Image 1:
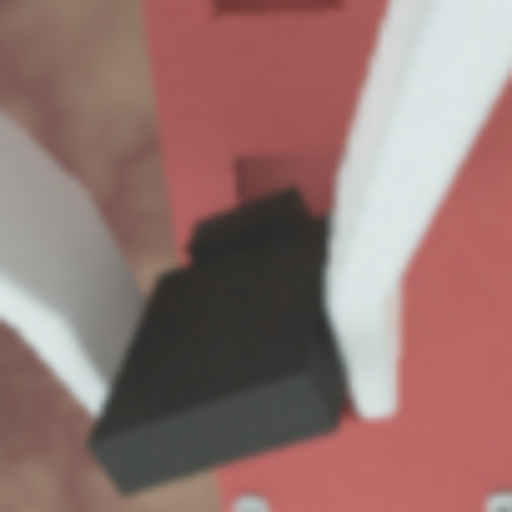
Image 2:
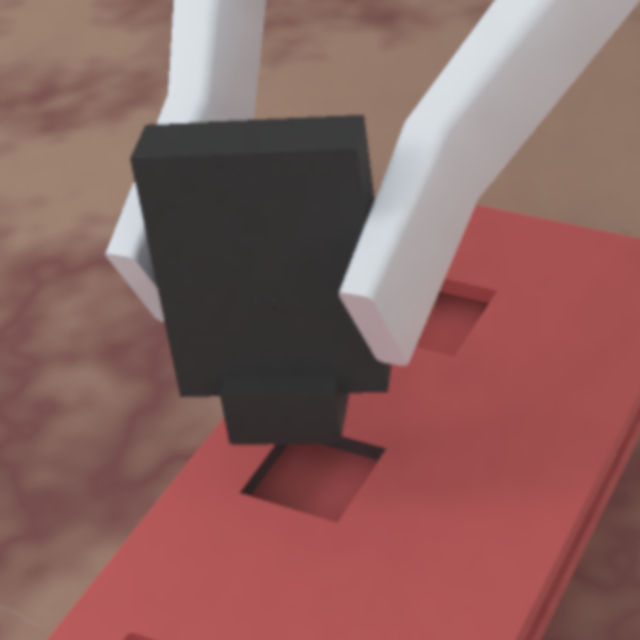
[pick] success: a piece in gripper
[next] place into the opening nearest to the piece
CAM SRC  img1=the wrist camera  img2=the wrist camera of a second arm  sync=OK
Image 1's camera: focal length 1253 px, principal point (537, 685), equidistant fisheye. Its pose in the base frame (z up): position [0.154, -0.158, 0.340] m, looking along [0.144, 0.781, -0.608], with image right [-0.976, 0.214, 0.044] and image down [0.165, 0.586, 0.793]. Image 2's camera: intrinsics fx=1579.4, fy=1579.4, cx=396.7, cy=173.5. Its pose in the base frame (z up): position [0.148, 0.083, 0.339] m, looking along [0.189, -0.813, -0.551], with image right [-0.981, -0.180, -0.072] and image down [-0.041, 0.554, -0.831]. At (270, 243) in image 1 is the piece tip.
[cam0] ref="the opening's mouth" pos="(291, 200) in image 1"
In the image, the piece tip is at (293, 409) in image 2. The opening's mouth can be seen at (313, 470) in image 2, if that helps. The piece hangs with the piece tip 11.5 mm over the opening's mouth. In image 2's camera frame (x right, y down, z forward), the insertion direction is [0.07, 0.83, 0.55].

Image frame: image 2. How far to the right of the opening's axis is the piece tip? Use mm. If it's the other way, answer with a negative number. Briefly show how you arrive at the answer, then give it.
Tip at (293, 409), opening at (313, 470)
Gap along the axis ≈ 11.5 mm
Pushed straight in, it lands at (302, 469)
Its miss has a component of 11.2 px to the left
Scale that way ≈ 6.99 px/mm
Offset = 11.2 / 6.99 = 1.6 mm
So: -1.6
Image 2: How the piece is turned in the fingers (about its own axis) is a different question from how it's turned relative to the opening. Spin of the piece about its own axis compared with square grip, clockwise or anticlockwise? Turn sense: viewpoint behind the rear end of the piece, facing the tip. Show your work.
Across its tip, its midline runs from (242, 410) to (345, 408)
Square in the fingers, that would run from (247, 400) to (341, 419)
So it's rolled about 18° anticlockwise
So: anticlockwise
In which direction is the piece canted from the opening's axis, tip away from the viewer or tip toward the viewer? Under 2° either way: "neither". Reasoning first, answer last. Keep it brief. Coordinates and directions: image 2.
Tip at (293, 409)
30 mm back along its center line: (263, 229)
If it were straight, that would be at (268, 235)
The difference has a component of 7.5 px away from the viewer
At about 4.43 px/mm, that's 7.5 / 4.43 = 1.7 mm
Its rear end leans asin(1.7 / 30) = 3° that way, so its tip points toward the viewer
So: toward
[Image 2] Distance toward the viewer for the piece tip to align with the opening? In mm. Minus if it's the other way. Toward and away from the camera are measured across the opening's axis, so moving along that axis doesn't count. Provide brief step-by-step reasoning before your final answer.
Image 2: tip at (293, 409), opening at (313, 470)
Image 1: tip at (270, 243), opening at (291, 200)
Let g be the gap along the axis, d the offset away from image 2's camera, and s the offset to the right in image 2
s ≈ -1.6 mm
In image 2 it looks 8.7 mm out along the axis: 0.72 g + 0.69 d = 8.7
In image 1 it looks 6.6 mm out along the axis: 0.51 g - 0.57 d - 0.64 s = 6.6
Solving: g = 11.6 mm, d = 0.6 mm
So: +0.6
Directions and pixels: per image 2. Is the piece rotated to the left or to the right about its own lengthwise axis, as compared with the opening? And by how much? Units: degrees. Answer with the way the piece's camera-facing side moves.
right, 21°
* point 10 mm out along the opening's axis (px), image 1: (283, 235)
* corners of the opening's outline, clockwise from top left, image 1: (232, 155), (342, 151), (347, 243), (243, 246)
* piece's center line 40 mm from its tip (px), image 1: (214, 417)
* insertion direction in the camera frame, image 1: [-0.04, -0.79, 0.61]
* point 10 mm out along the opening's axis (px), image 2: (306, 418)
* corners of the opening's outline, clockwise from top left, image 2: (291, 421), (387, 448), (337, 523), (238, 493)
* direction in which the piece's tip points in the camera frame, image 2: [0.10, 0.86, 0.50]
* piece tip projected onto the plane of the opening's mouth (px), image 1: (280, 202)
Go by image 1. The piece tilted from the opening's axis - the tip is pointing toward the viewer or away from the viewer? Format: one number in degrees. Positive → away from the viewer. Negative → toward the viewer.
+1
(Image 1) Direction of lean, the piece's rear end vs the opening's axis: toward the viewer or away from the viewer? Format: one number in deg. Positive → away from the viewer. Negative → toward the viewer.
-1
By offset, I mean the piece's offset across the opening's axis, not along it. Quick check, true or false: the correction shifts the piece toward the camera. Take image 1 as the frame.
True
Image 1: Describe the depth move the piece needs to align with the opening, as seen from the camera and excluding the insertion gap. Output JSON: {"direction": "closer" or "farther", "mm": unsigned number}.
{"direction": "closer", "mm": 0.9}
